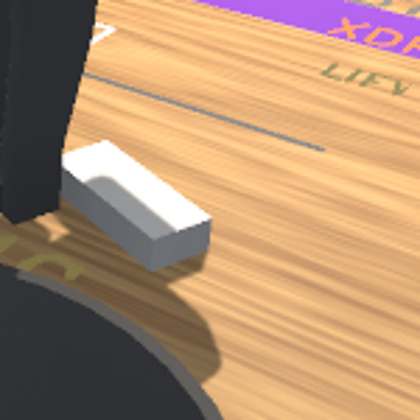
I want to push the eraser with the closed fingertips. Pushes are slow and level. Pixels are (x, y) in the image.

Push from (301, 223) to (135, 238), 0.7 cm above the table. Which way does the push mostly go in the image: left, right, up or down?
left

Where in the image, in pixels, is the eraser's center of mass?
(127, 202)

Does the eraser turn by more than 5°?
Yes.
